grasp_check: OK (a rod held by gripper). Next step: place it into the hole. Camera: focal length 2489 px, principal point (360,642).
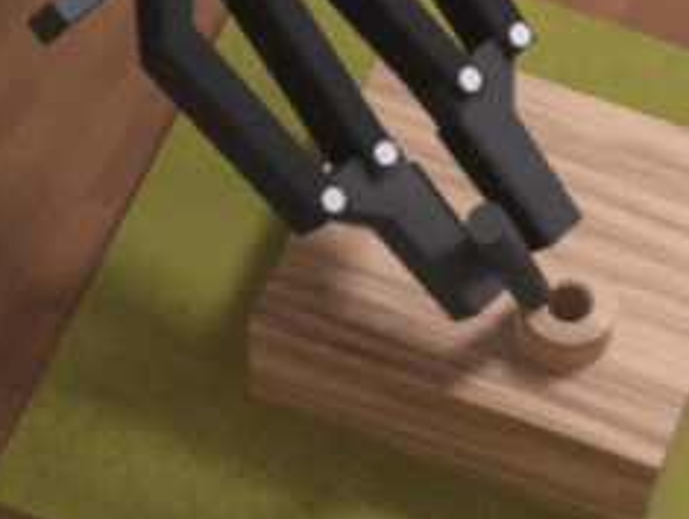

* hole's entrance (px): (569,301)
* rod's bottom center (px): (532,292)
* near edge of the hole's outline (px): (565,320)
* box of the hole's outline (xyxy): [547, 282, 590, 320]
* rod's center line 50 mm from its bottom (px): (488,225)
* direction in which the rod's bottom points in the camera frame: [0.24, 0.13, 0.96]
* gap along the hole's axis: 2.5 mm
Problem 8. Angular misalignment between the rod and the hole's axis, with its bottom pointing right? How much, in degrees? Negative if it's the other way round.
+11.9
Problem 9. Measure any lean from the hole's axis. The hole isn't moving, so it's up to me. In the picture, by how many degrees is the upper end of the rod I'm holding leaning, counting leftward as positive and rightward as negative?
11.9°
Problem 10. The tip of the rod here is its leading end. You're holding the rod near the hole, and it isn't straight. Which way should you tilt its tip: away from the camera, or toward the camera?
toward
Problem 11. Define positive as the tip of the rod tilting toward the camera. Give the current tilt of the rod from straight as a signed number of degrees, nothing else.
-18.5
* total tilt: 21.9°
